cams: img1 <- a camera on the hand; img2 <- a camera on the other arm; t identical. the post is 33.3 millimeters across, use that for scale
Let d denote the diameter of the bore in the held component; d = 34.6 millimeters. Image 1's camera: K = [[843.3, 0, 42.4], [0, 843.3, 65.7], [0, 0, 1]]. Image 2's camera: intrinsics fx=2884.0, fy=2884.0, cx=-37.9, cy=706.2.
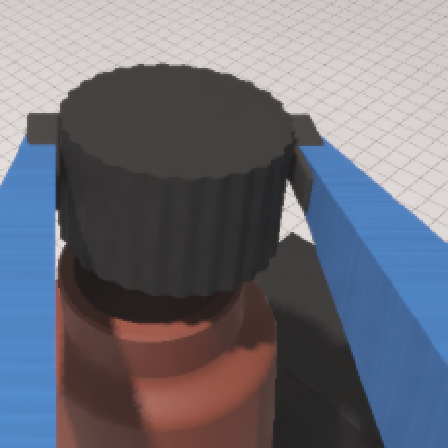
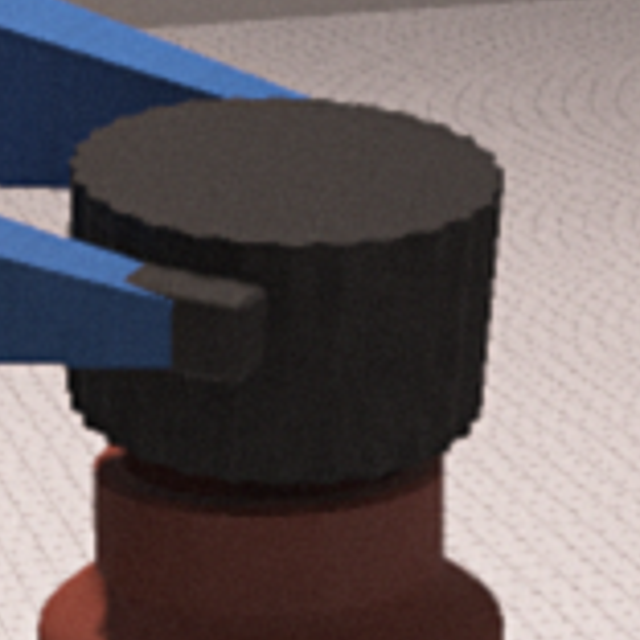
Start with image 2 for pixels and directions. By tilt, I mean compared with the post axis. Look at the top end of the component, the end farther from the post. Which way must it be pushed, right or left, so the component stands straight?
Left
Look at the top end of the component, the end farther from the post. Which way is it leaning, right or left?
Right
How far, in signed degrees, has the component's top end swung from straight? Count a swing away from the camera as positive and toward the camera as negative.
-8.6°
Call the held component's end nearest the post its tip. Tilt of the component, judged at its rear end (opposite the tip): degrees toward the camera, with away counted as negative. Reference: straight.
8.6°
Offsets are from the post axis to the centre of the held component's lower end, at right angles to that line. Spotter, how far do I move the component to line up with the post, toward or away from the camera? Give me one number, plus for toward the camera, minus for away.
-4.2 mm
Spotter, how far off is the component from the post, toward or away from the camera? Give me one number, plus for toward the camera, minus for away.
+4.2 mm
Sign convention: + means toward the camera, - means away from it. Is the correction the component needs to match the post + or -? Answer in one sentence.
The correction is -.
